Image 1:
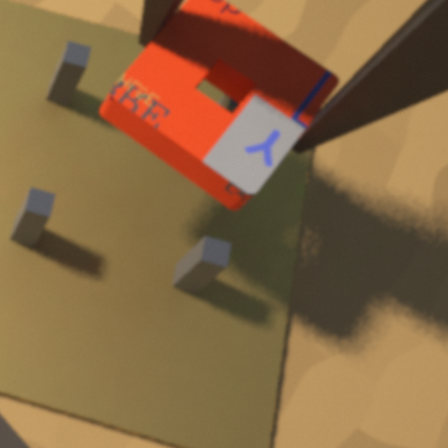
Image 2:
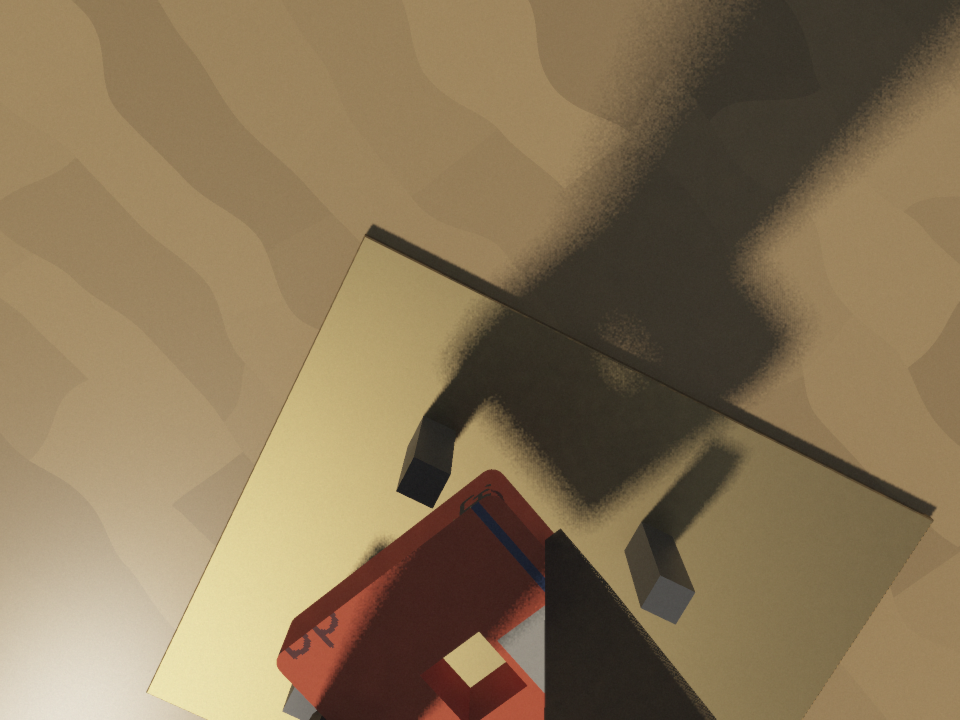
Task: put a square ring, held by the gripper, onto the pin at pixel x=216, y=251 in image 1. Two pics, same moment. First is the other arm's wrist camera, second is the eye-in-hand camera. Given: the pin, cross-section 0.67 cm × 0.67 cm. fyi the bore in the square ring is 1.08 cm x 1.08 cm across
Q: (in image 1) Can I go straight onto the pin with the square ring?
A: Not yet. Roll the square ring 24 degrees anticlockwise, as seen from its tail end. Shift the square ring 4 mm to the right and 32 mm toward the bottom of the picture. Then guide it straight on.
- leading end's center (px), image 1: [210, 106]
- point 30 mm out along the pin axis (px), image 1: [263, 208]
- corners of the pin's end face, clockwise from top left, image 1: [205, 235], [231, 243], [227, 267], [200, 259]
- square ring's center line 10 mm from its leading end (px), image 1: [224, 87]
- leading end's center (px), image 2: [475, 642]
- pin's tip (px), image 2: [668, 600]
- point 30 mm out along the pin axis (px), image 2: [702, 700]
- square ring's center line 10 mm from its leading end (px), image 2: [473, 678]
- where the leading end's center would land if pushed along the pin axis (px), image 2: [477, 588]
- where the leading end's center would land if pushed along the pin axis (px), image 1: [186, 137]
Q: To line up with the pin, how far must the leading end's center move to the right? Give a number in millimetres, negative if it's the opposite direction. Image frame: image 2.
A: 31
